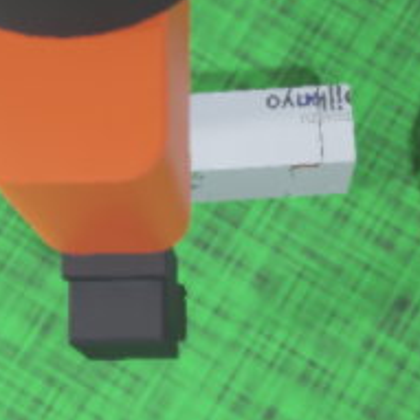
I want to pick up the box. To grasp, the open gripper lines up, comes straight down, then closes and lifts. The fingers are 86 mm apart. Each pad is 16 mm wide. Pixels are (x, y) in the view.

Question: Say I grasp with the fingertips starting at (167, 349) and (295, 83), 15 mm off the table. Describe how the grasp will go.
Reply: It's held firmly, and lifts cleanly.
